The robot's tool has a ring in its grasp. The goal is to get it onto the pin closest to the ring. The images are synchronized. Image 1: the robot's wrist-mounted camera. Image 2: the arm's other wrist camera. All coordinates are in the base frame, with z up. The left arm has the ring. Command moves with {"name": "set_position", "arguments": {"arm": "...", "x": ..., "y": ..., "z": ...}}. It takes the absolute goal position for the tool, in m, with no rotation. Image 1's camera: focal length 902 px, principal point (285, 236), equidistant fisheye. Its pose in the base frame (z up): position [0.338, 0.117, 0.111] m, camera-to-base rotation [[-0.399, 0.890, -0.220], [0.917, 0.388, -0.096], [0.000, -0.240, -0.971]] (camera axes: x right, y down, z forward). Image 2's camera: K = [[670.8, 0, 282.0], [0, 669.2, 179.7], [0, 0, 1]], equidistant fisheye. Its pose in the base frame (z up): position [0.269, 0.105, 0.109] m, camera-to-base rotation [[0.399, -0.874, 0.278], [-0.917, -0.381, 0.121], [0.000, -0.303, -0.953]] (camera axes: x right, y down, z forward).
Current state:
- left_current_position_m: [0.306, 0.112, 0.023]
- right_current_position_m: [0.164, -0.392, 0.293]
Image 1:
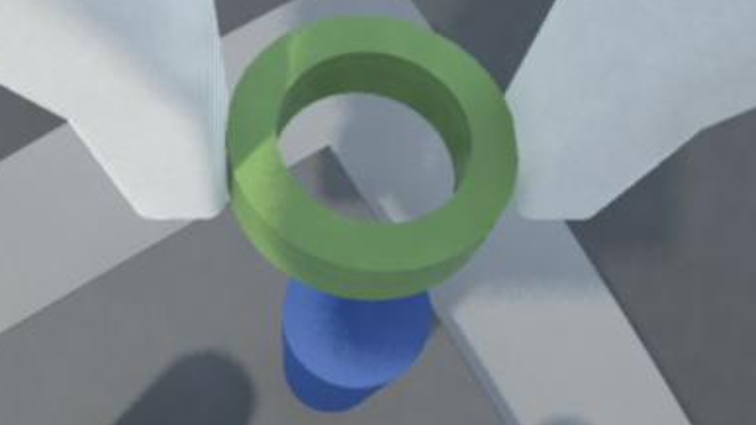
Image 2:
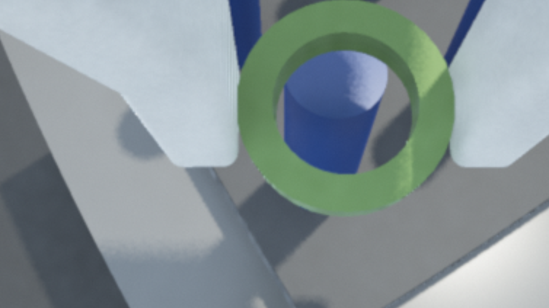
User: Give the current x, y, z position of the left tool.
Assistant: [0.306, 0.112, 0.023]
